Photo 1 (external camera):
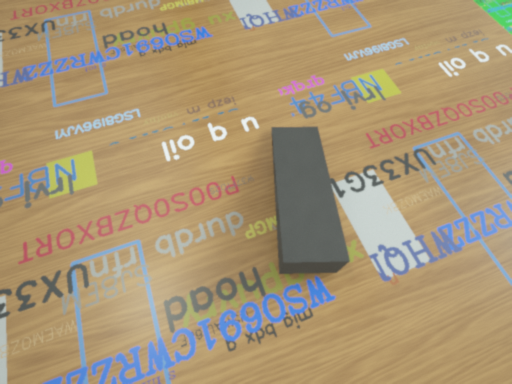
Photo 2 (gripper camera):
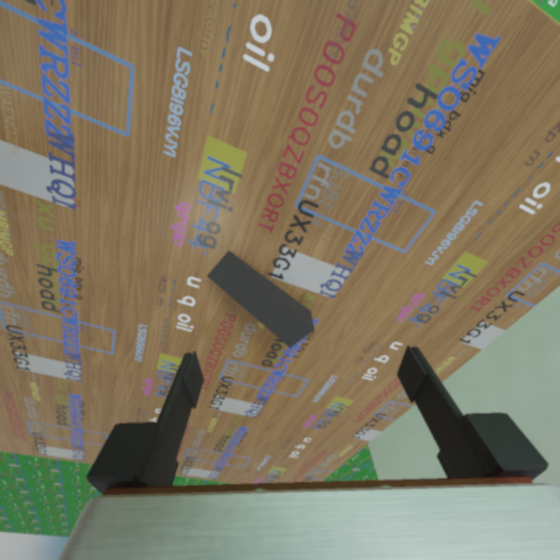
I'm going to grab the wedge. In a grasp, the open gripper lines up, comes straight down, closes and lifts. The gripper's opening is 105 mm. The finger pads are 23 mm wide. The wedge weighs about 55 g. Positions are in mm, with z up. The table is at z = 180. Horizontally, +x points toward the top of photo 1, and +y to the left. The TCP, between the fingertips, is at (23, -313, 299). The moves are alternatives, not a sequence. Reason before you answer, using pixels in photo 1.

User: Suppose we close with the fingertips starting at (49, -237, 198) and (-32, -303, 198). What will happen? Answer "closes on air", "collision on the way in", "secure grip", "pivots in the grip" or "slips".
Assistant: Open fingertips: (259, 137) and (377, 254)
Their height above the table: 18 mm
Way in: clear.
The fingers overlap it by 8 mm from their tips.
They meet a corner or a slope.
That's too steep for friction to hold.
Answer: slips

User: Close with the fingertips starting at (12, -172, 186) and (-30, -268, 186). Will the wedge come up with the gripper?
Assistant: Open fingertips: (161, 192) and (312, 256)
Their height above the table: 6 mm
Way in: a finger hits the wedge at (313, 262).
Answer: No.
